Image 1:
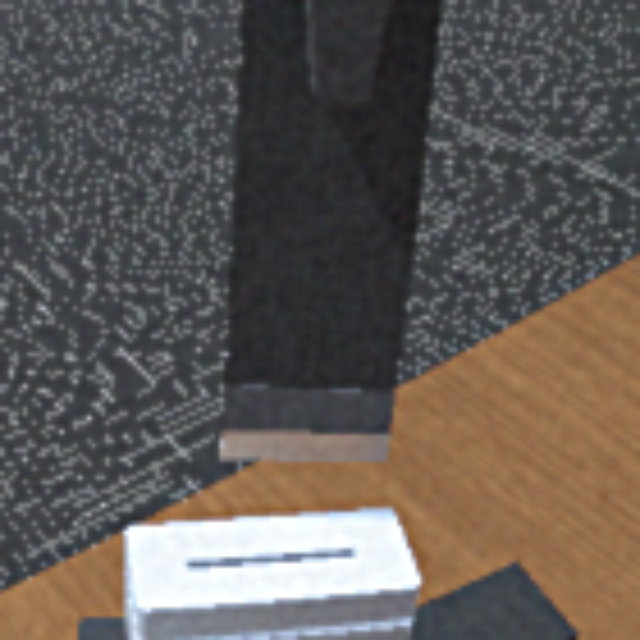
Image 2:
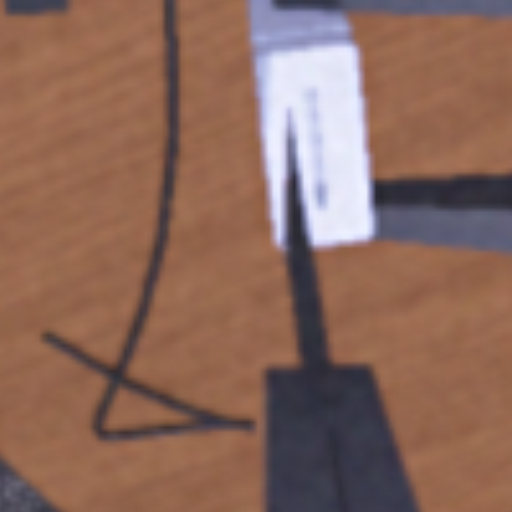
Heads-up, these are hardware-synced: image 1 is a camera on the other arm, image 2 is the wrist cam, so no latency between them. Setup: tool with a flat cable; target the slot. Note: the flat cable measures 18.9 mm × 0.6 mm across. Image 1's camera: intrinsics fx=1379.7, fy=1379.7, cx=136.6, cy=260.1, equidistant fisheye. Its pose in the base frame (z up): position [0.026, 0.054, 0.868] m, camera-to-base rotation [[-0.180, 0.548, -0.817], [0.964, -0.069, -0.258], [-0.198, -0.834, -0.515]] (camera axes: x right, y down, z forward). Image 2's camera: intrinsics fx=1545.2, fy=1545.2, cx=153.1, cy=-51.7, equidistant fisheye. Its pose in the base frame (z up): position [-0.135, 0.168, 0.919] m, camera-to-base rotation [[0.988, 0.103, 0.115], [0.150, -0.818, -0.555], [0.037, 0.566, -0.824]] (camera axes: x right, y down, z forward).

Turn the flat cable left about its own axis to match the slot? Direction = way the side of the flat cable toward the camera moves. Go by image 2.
Yes
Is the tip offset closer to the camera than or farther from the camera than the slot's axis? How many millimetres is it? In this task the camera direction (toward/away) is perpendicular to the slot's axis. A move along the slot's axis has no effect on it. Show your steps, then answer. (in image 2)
Image 2: tip at (285, 169), slot at (315, 150)
Image 1: tip at (303, 459), slot at (271, 557)
Let g be the gap along the axis, d the offset away from image 2's camera, and s the offset to the right in image 2
s ≈ -4.6 mm
In image 2 it looks 1.7 mm out along the axis: 0.51 g + 0.86 d + 0.02 s = 1.7
In image 1 it looks 11.4 mm out along the axis: 0.74 g - 0.19 d - 0.64 s = 11.4
Solving: g = 10.4 mm, d = -4.1 mm
Answer: Closer, 4.1 mm
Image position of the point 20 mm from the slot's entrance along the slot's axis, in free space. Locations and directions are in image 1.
(284, 418)
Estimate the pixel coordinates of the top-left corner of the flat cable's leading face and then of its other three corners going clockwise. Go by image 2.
(286, 109), (291, 109), (284, 226), (280, 226)
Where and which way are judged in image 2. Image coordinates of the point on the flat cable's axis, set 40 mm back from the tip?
(312, 347)
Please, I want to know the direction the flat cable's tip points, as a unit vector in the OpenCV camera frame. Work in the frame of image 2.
[0.00, -0.38, 0.92]
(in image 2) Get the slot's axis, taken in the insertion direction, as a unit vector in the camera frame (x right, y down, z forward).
[0.00, -0.38, 0.92]
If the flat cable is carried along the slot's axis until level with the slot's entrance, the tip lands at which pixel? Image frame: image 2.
(280, 131)
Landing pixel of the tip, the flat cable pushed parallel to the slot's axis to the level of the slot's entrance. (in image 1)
(296, 528)
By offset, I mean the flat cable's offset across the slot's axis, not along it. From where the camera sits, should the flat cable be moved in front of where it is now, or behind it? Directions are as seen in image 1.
in front
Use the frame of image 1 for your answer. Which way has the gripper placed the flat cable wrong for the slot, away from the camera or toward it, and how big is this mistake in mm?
Away from the camera, 5.5 mm.
